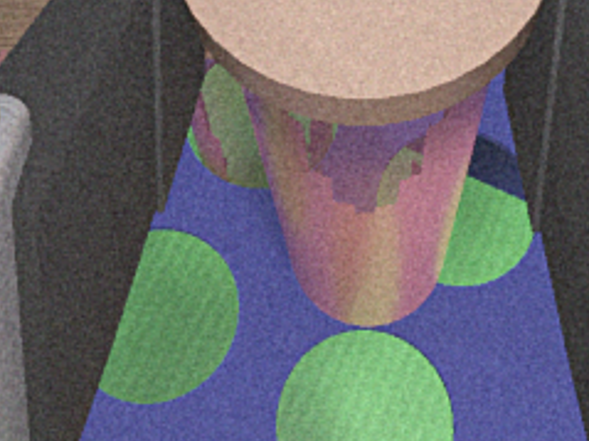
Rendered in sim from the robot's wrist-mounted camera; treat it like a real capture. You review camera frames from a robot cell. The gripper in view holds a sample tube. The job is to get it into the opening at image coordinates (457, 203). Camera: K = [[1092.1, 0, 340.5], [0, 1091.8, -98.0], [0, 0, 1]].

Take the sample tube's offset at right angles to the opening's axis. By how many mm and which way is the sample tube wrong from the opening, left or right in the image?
14.5 mm left

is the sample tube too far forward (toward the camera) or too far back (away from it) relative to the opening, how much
too far forward, 13.0 mm

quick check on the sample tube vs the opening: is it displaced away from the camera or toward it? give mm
toward the camera, 13.0 mm

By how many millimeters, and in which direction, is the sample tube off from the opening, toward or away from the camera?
13.0 mm toward the camera

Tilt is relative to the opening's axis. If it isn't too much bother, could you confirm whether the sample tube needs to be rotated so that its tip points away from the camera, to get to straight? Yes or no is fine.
No

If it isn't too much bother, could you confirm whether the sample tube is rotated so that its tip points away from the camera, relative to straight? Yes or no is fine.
Yes
